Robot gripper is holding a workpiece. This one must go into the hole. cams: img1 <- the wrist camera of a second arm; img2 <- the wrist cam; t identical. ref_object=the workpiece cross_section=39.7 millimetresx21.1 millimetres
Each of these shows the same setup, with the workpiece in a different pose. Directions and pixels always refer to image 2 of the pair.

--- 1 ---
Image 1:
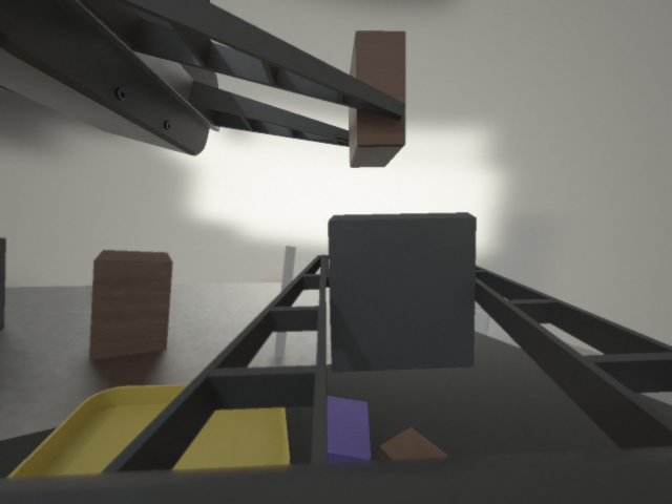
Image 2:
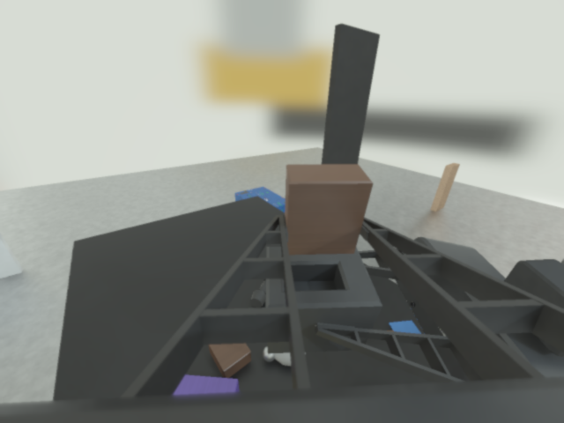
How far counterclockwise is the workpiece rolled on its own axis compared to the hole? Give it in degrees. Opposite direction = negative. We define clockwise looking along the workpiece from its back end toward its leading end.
0
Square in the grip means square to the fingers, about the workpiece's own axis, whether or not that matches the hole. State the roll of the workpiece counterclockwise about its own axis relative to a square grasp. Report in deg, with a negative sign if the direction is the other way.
0
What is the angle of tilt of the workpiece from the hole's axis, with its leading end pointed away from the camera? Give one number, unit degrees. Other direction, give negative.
0
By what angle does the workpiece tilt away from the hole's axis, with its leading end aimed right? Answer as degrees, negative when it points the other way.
0
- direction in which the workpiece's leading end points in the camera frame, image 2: [-0.02, 0.82, 0.57]

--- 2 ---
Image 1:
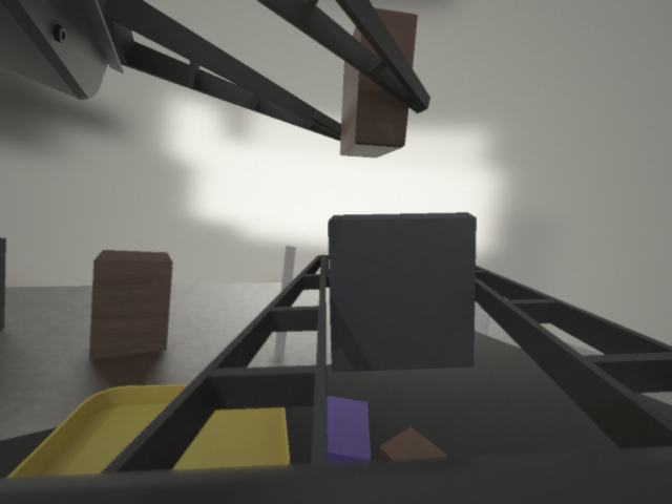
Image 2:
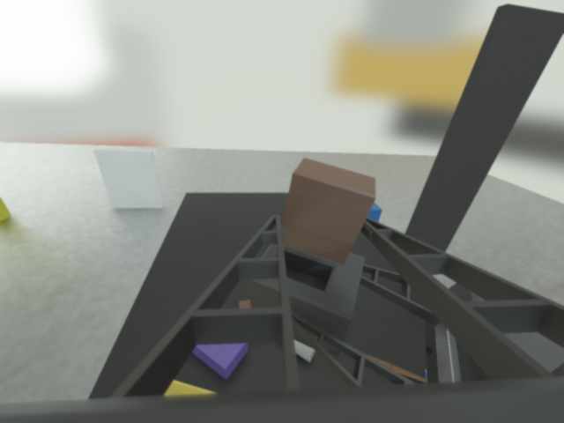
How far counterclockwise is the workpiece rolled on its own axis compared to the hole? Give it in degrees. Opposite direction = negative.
6
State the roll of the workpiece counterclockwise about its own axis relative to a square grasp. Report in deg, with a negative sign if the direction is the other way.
-21
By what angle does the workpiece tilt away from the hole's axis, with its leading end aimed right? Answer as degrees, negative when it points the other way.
-9
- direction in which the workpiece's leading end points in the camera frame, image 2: [-0.16, 0.79, 0.59]

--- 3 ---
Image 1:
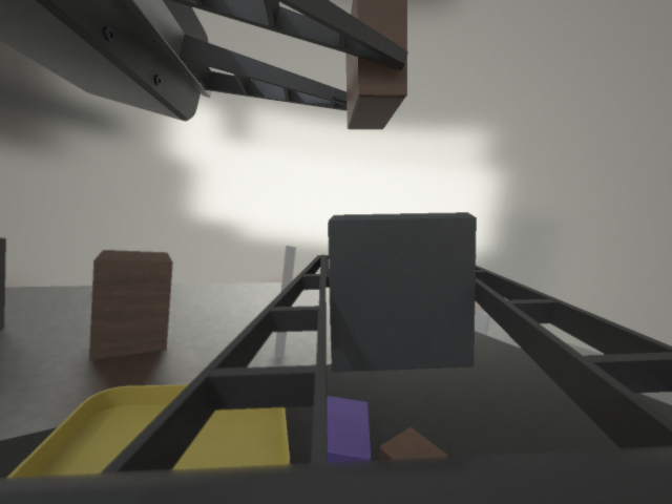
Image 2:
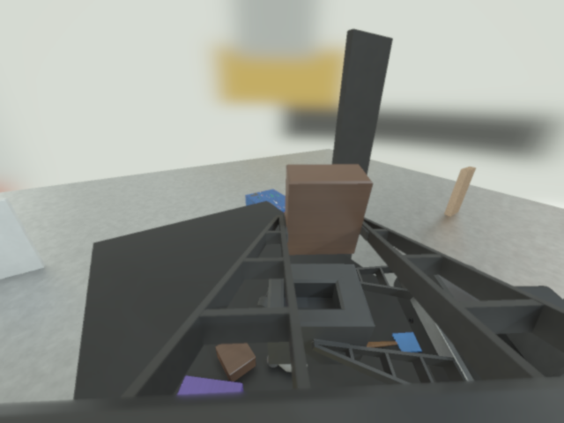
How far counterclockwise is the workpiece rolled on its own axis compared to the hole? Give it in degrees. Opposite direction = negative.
3
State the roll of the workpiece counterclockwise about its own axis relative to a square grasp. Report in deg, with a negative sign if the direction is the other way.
0
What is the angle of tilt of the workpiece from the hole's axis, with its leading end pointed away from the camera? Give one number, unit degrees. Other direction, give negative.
0
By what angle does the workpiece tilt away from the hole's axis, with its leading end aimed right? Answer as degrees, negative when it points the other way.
-1
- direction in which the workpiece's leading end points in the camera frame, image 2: [-0.02, 0.82, 0.57]
